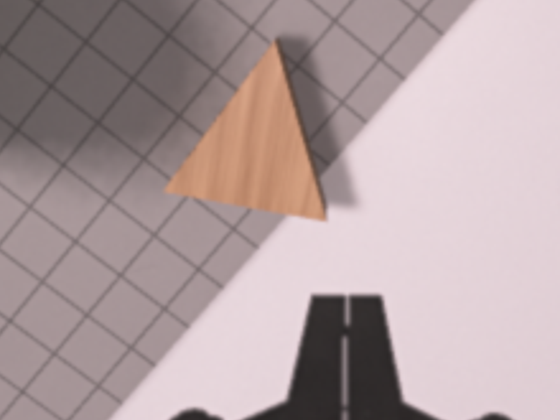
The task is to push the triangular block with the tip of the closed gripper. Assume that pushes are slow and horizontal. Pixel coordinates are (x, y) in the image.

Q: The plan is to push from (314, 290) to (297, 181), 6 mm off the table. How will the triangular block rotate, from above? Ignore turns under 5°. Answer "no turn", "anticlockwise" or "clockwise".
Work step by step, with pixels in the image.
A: In the image, it goes mostly up.
The center of mass is at (256, 147).
The push's line passes right of the center of mass.
Pushing up, right of the center of mass, turns it counterclockwise.
Answer: anticlockwise
